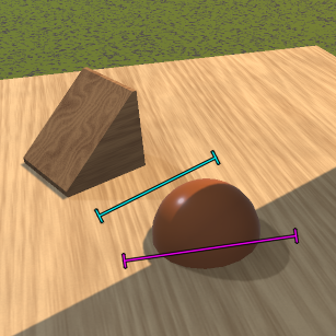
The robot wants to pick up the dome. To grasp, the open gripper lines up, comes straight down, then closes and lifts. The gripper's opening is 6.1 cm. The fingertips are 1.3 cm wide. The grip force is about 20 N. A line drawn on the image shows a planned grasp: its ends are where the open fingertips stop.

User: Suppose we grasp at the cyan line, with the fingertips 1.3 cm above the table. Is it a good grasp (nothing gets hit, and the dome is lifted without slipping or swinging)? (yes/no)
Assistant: no
